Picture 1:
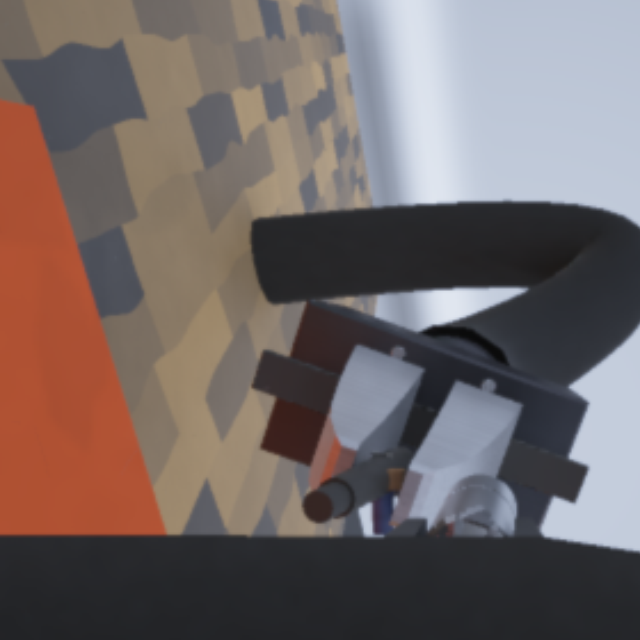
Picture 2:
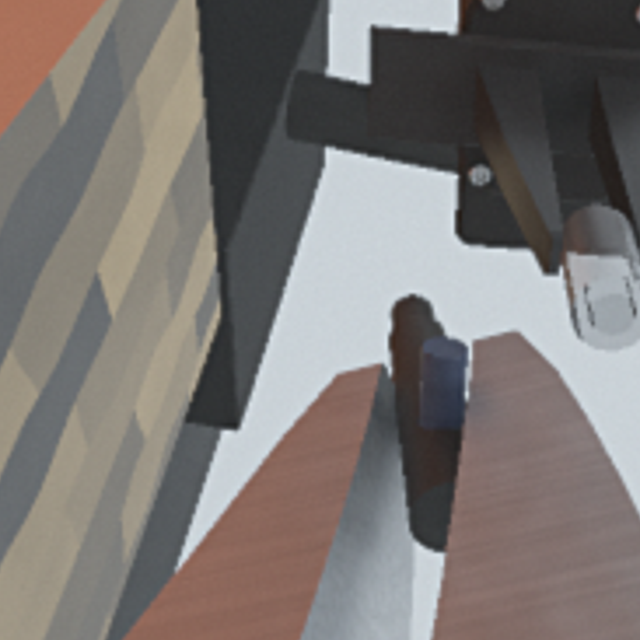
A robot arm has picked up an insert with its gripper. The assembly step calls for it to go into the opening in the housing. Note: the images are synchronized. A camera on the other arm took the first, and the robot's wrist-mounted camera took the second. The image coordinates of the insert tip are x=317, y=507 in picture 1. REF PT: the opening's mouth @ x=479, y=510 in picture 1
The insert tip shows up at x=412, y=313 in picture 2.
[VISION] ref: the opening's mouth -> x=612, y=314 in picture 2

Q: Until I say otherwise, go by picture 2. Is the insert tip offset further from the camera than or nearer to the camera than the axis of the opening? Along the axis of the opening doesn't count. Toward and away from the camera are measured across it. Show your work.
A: Tip at x=412, y=313, opening at x=612, y=314
Gap along the axis ≈ 4.3 mm
Pushed straight in, it lands at x=412, y=299
Its miss has a component of 31.8 px nearer to the camera
Scale that way ≈ 5.86 px/mm
Offset = 31.8 / 5.86 = 5.4 mm
Answer: Nearer
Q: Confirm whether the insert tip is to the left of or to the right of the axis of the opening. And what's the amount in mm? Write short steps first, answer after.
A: Tip at x=412, y=313, opening at x=612, y=314
Gap along the axis ≈ 4.3 mm
Pushed straight in, it lands at x=412, y=299
Its miss has a component of 197.7 px to the left
Scale that way ≈ 6.64 px/mm
Offset = 197.7 / 6.64 = 29.8 mm
Answer: Left, 29.8 mm
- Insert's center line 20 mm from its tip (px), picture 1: x=357, y=487
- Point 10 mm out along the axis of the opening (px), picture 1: x=483, y=497
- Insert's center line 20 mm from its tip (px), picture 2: x=426, y=382
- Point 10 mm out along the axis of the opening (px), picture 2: x=620, y=347
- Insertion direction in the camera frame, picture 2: [-0.10, -0.54, 0.83]
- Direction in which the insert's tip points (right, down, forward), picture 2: [-0.23, -0.52, 0.82]
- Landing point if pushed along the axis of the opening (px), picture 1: x=310, y=513
